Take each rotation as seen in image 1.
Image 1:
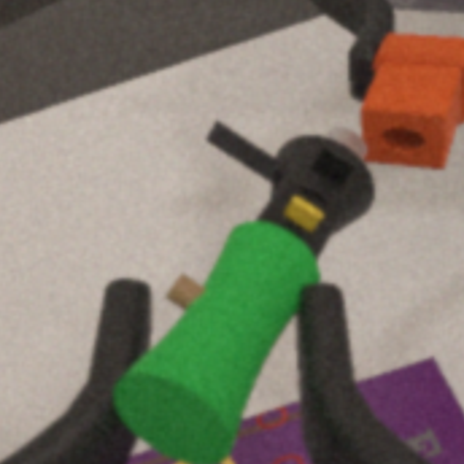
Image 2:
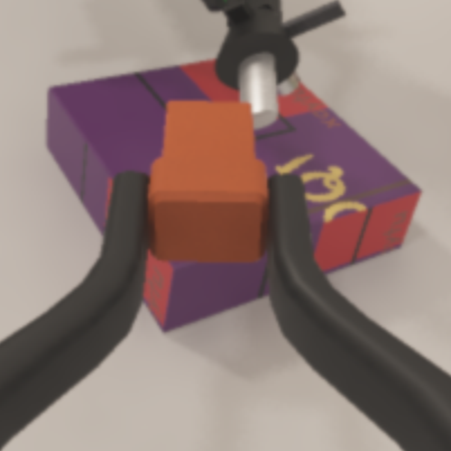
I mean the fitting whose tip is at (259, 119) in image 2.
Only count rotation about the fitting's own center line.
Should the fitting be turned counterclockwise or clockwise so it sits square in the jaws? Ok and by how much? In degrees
25° counterclockwise
